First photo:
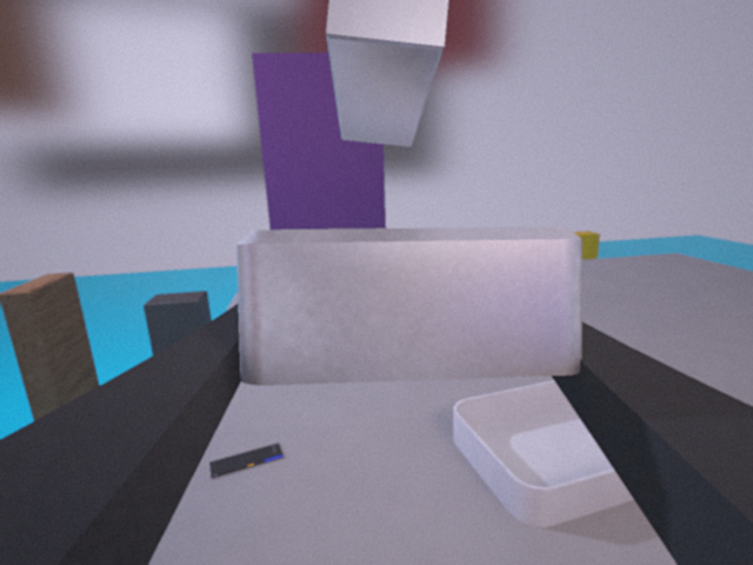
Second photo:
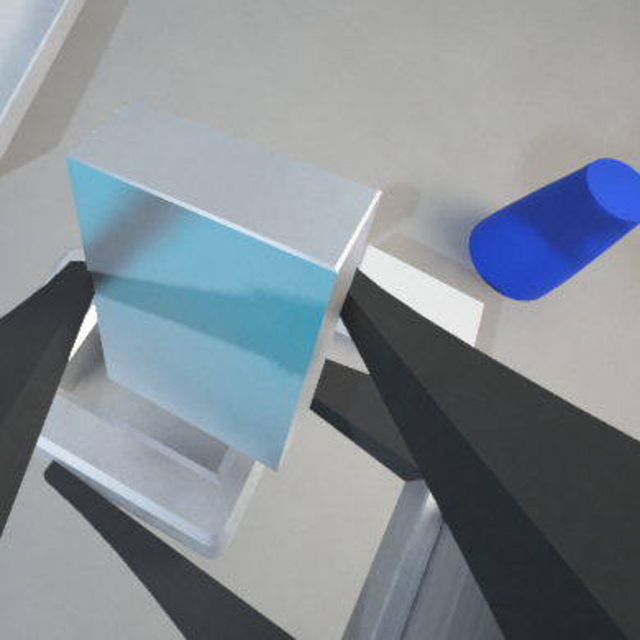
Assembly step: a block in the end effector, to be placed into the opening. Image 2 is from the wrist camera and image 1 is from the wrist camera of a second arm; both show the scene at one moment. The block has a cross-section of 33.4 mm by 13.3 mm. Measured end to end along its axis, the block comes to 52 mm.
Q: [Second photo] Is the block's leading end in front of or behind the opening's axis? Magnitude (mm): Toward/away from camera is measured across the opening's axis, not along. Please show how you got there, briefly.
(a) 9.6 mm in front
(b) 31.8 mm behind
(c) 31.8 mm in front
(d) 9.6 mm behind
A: The second photo: tip at (207, 392), opening at (154, 383)
The first photo: tip at (379, 106), opening at (392, 240)
Let g be the gap along the axis, d the offset away from the second photo's camera, and s the offset to the right in the second photo
s ≈ 10.1 mm
In the second photo it looks -3.0 mm out along the axis: 0.36 g + 0.93 d - 0.1 s = -3.0
In the first photo it looks 20.2 mm out along the axis: 1.0 g - 0.04 d + 0.05 s = 20.2
Solving: g = 19.3 mm, d = -9.6 mm
So: a
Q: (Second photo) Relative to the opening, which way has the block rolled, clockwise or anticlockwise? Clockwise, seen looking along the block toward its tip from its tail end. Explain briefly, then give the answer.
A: Across its tip, its midline runs from (129, 350) to (293, 439)
Matched to the opening, that would run from (127, 353) to (294, 436)
So it's rolled about 2° clockwise
So: clockwise
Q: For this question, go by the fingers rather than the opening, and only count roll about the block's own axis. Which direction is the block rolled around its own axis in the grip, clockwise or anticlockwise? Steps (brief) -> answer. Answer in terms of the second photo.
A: Across its tip, its midline runs from (129, 350) to (293, 439)
Square in the fingers, that would run from (113, 391) to (301, 393)
So it's rolled about 30° clockwise
So: clockwise
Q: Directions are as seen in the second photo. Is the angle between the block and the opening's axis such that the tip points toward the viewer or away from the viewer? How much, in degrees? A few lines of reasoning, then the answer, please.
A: If it were straight, the block would be seen about 20° from end-on
It's seen about 28° from end-on
Its tail end leans 28 - 20 = 8° away from the viewer, so its tip points toward the viewer
So: toward, 8 degrees
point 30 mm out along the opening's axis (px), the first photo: (389, 75)
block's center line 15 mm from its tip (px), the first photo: (389, 8)
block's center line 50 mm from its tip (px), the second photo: (219, 186)
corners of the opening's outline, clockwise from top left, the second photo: (101, 308), (258, 387), (216, 471), (51, 379)
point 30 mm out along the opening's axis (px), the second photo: (145, 319)
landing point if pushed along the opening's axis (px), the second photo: (205, 426)
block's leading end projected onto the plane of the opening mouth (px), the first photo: (381, 235)
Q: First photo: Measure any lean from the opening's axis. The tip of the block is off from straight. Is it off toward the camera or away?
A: toward
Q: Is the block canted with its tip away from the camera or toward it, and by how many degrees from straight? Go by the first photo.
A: Tip toward the camera, 4°
